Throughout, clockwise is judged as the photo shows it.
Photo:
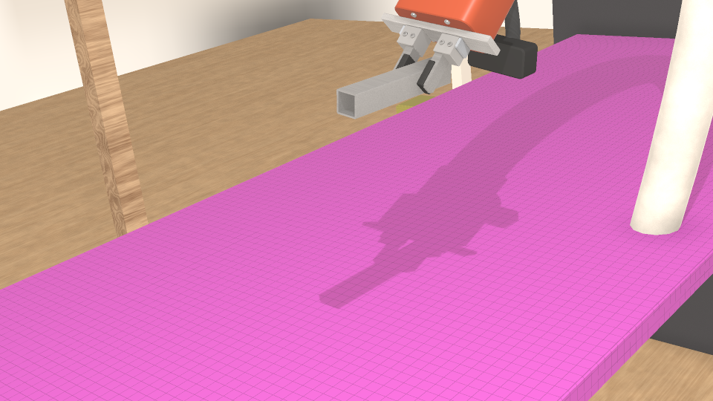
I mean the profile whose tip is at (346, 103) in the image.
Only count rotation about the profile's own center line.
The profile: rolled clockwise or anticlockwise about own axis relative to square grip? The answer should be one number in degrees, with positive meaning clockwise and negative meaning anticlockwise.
0
